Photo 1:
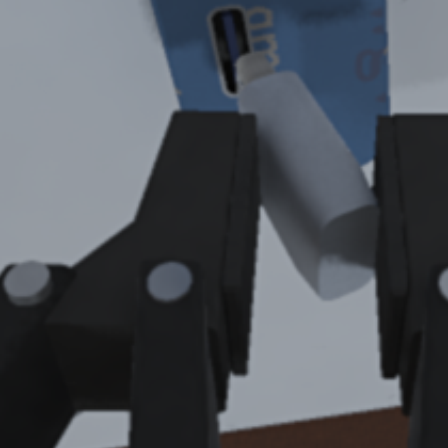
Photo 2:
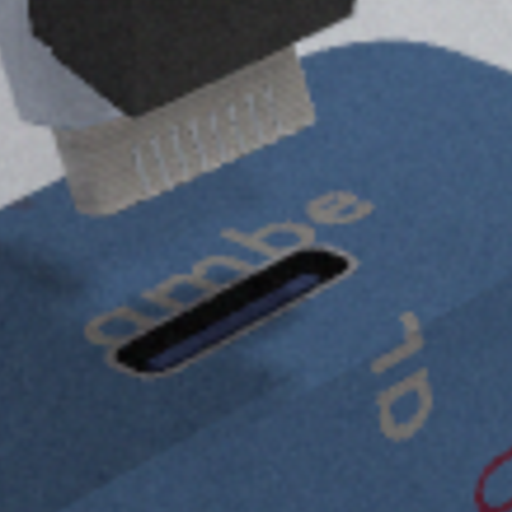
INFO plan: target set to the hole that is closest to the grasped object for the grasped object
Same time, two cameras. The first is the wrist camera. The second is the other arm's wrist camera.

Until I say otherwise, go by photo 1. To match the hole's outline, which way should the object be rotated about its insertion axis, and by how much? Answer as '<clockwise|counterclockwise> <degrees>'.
counterclockwise 5
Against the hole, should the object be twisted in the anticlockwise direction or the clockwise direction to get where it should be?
anticlockwise
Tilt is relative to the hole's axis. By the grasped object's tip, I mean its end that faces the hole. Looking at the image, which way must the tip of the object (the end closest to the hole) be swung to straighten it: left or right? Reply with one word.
right
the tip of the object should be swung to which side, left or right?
right
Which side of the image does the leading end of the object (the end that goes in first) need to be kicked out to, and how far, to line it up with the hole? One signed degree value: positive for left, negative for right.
-15°
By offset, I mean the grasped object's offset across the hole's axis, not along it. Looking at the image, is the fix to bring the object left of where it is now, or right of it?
The fix is to bring it left.
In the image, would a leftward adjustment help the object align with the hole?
Yes
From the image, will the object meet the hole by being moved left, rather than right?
Yes
